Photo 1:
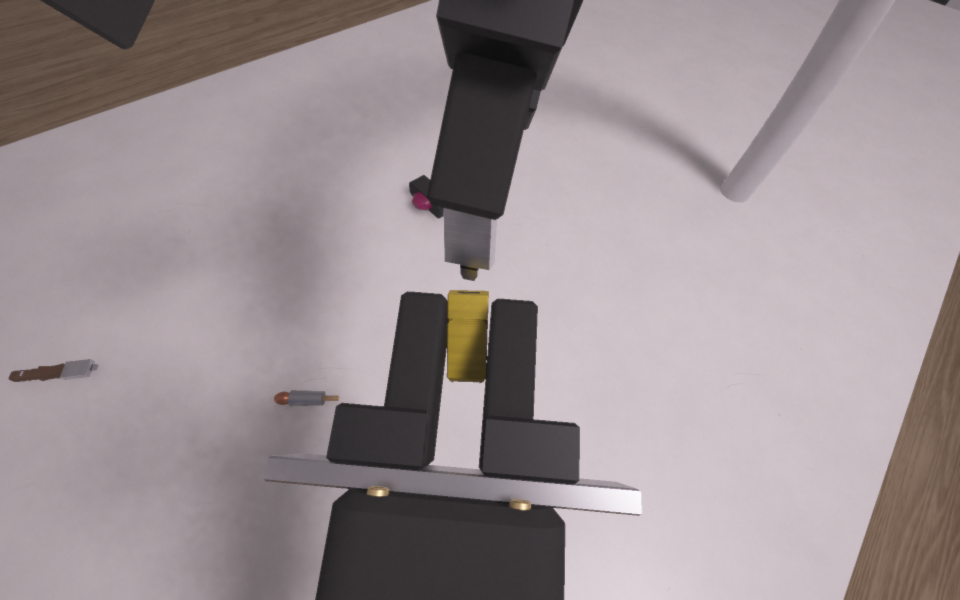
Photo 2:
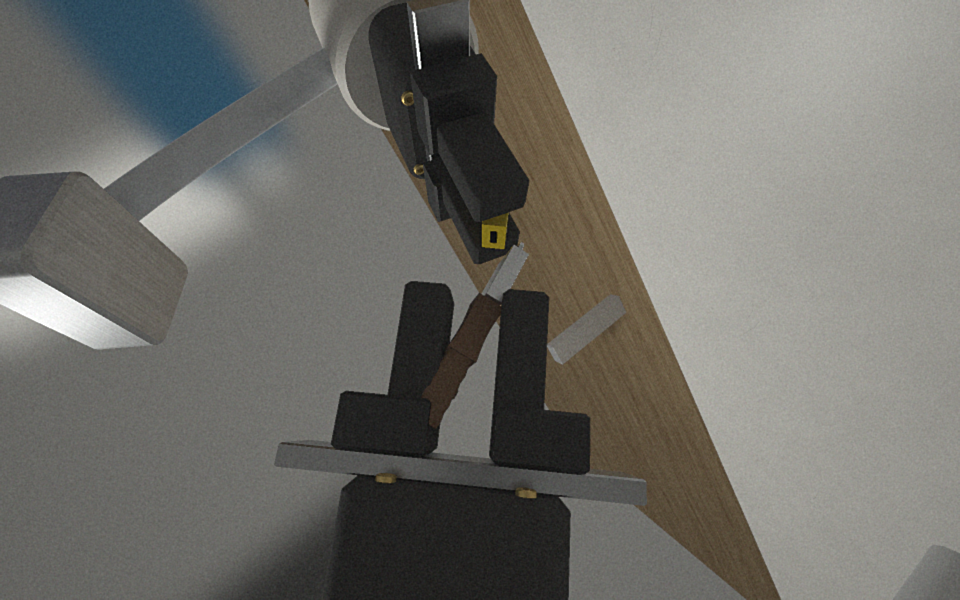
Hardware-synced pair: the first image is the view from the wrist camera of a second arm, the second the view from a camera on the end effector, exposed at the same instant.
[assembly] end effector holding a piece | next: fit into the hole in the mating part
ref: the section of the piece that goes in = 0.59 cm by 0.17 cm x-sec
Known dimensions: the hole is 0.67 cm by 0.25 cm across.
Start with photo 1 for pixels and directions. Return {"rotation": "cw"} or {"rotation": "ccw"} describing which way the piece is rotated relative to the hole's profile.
{"rotation": "cw"}
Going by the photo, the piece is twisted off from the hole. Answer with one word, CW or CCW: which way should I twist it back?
CCW
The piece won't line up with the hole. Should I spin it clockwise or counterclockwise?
Spin it 18° counterclockwise.
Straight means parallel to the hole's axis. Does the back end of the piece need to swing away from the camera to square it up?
Yes
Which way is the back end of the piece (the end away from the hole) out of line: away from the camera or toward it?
Toward it
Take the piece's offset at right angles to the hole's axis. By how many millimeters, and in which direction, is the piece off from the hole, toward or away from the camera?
9.3 mm away from the camera
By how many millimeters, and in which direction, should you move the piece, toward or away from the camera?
9.3 mm toward the camera
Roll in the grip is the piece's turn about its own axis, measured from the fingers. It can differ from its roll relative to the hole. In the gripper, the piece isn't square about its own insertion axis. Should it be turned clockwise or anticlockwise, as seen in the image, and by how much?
anticlockwise, 18°
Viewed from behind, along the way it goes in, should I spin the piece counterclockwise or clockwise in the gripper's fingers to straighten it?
counterclockwise
